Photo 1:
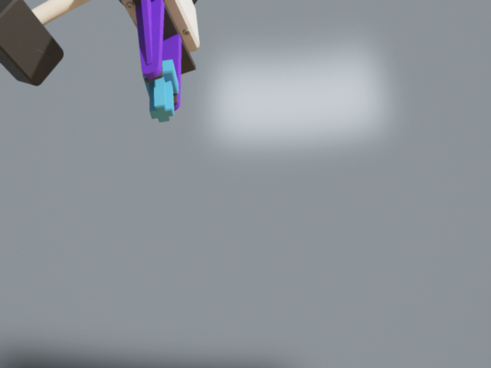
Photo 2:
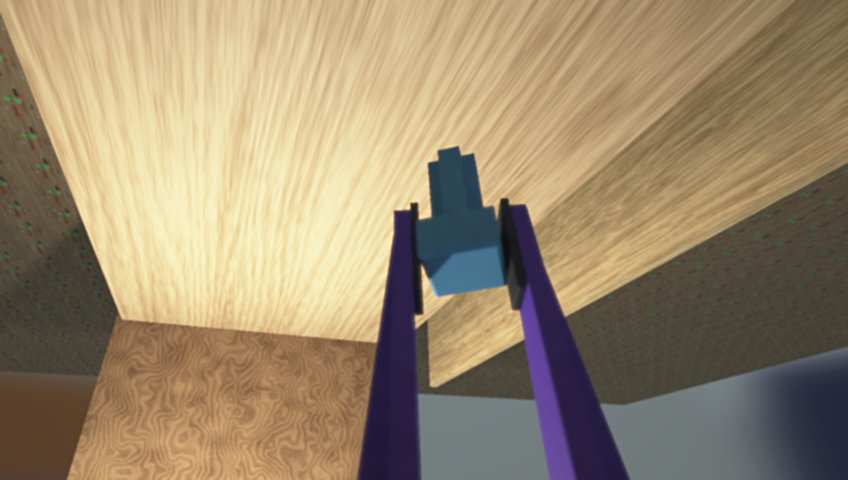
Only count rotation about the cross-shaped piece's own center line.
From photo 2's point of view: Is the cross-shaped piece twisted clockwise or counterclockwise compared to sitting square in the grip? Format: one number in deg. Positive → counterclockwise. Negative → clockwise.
12
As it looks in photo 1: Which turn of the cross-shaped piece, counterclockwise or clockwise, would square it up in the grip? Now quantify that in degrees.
counterclockwise, 12°
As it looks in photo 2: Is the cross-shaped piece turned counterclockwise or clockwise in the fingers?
counterclockwise
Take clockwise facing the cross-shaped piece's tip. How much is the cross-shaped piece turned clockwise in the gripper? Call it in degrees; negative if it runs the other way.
12
